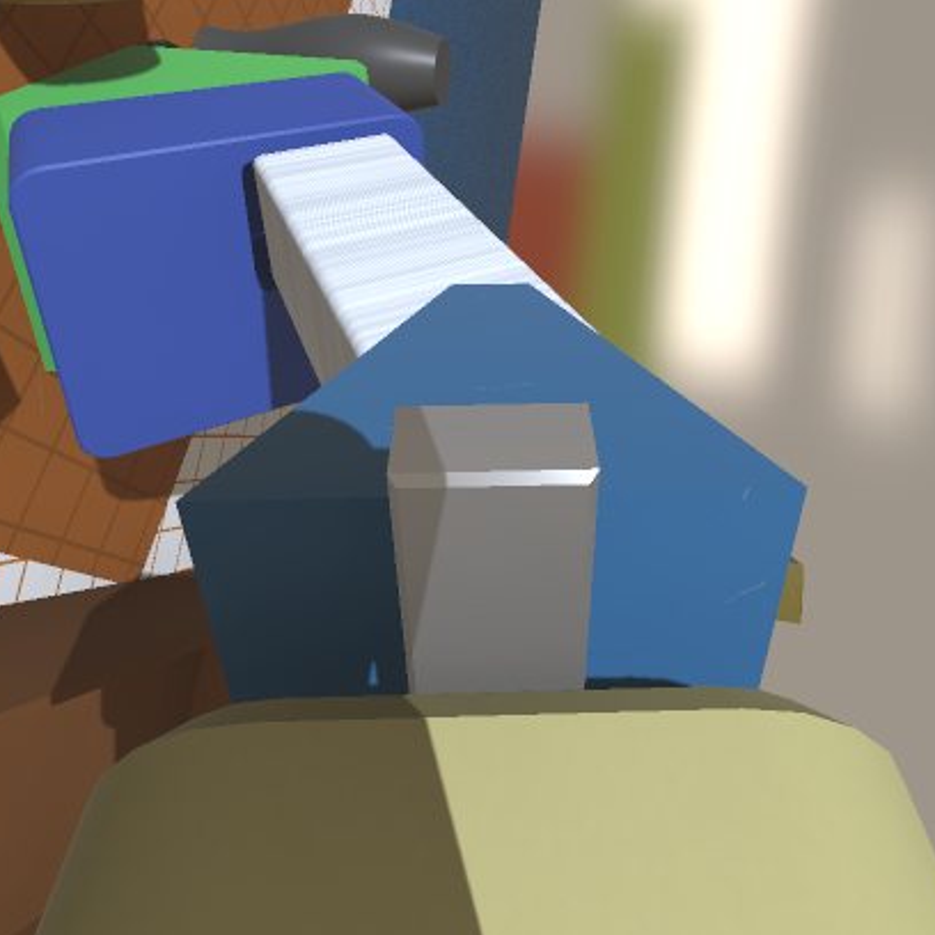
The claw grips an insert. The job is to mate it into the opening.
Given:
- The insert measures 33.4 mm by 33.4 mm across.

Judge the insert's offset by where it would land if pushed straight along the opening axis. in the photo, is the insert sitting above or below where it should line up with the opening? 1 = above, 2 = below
1

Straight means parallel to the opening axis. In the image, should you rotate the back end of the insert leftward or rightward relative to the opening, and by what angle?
Rightward, 3°

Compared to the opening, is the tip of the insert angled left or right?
Right.

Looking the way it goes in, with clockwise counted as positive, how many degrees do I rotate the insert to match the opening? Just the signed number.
+2

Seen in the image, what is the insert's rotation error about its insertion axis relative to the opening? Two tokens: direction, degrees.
anticlockwise 2

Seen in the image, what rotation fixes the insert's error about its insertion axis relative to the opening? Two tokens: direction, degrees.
clockwise 2

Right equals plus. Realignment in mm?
-2.5 mm

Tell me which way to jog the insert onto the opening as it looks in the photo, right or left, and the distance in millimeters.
Left, 2.5 millimeters
